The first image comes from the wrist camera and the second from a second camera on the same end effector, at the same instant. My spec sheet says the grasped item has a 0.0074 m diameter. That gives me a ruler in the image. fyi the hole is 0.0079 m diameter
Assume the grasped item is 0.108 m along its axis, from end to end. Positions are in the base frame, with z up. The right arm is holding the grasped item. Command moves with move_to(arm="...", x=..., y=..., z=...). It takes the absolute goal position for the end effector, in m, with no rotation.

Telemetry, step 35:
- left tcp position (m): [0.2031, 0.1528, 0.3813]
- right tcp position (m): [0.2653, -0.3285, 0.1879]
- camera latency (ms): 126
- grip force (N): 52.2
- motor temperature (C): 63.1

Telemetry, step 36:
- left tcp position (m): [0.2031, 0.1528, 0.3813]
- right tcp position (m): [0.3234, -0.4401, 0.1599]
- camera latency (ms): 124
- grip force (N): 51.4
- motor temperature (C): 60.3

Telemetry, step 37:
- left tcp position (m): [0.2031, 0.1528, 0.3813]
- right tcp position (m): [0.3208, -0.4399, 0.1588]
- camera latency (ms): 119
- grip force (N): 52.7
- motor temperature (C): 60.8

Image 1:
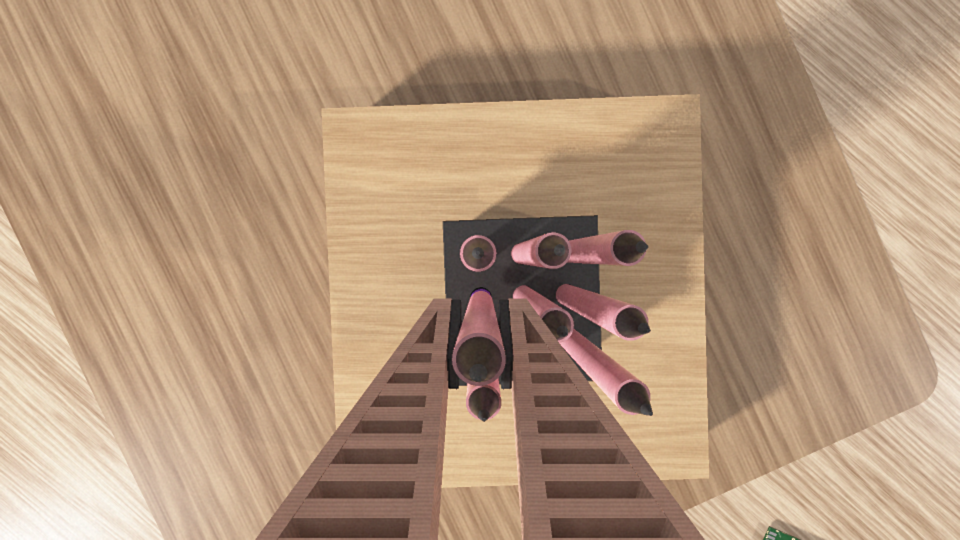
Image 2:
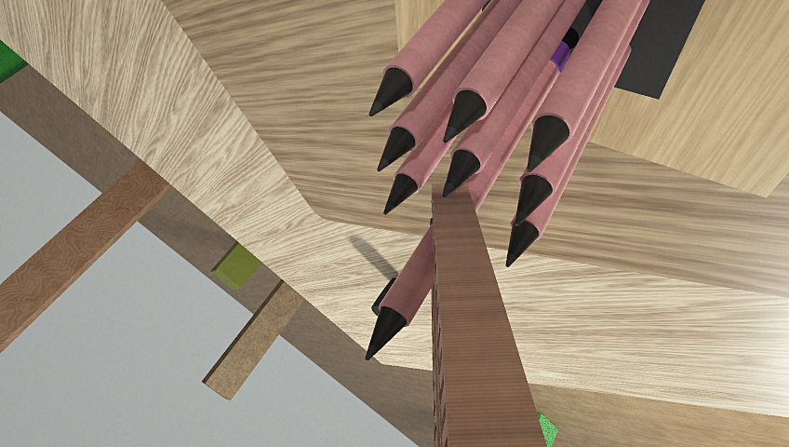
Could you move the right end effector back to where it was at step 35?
move_to(arm="right", x=0.2653, y=-0.3285, z=0.1879)
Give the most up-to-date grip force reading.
52.7 N
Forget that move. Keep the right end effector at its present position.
move_to(arm="right", x=0.3208, y=-0.4399, z=0.1588)
